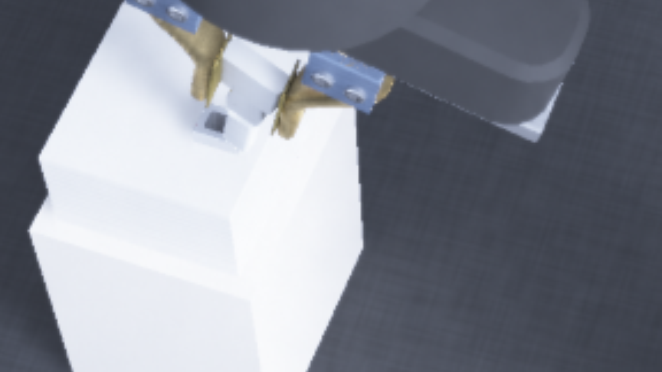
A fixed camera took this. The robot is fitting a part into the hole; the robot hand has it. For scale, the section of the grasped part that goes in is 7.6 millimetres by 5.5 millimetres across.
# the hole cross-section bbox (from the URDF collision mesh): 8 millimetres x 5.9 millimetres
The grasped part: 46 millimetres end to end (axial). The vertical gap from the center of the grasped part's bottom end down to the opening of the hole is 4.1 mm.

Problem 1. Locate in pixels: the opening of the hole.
(221, 123)
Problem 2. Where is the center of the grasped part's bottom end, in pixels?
(238, 141)
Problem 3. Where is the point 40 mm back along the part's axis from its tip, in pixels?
(253, 77)
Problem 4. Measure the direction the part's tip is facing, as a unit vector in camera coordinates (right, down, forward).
[-0.20, 0.18, 0.96]
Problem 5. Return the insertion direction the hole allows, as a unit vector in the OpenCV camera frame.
[-0.01, 0.41, 0.91]
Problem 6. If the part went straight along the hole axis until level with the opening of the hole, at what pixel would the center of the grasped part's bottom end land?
(239, 150)
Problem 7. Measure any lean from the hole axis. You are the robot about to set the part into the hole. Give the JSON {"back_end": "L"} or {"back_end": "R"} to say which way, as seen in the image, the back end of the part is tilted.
{"back_end": "R"}
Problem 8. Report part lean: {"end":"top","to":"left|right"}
{"end":"top","to":"right"}
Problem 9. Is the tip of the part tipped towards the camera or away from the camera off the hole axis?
Away
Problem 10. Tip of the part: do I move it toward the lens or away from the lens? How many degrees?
Toward the lens, 15.3°
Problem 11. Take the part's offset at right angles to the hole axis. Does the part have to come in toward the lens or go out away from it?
out
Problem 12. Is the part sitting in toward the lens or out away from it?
in
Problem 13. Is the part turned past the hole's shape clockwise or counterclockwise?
clockwise
